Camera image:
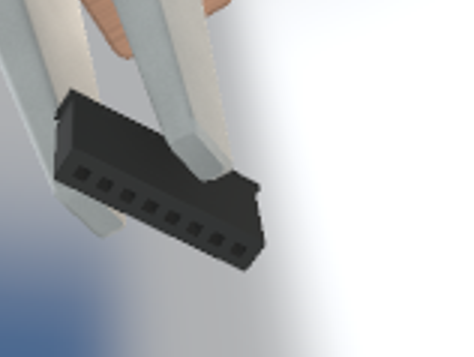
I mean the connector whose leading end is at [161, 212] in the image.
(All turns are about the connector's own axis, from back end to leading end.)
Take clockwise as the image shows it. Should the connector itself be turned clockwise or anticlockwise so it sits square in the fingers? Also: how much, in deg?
28° clockwise

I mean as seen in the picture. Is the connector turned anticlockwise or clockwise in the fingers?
anticlockwise

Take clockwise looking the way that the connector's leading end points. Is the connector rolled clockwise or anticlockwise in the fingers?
clockwise
